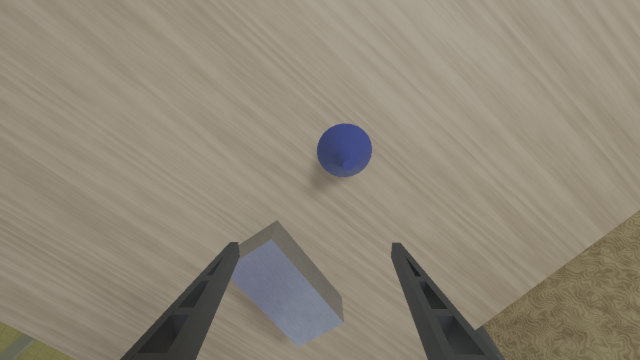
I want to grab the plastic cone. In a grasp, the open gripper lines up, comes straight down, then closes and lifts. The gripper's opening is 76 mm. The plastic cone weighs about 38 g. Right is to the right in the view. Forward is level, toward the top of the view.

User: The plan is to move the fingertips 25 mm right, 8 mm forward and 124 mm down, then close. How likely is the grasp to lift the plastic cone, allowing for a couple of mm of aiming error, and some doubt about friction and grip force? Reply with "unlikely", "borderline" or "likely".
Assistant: borderline
